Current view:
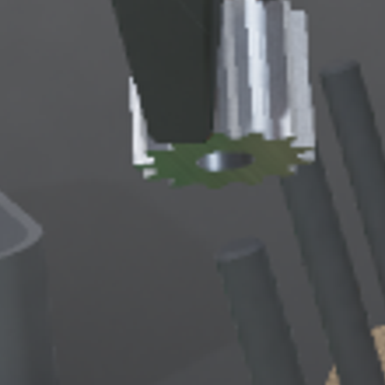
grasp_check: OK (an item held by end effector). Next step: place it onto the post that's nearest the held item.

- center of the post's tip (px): (237, 244)
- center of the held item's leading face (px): (225, 160)
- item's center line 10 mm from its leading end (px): (222, 93)
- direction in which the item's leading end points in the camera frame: [0.11, 0.90, -0.42]
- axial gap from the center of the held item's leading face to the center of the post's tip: 0.0116 m
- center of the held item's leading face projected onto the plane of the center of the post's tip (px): (248, 237)
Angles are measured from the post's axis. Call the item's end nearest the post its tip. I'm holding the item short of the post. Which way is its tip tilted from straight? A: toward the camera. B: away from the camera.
A
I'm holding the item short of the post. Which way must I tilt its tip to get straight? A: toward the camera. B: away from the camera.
B
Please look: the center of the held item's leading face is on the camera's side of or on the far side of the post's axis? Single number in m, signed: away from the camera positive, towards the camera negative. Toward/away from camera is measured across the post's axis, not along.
0.0018
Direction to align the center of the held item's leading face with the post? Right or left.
left
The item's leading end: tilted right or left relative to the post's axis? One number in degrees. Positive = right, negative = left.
-13
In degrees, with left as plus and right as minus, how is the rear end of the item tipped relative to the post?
-13°
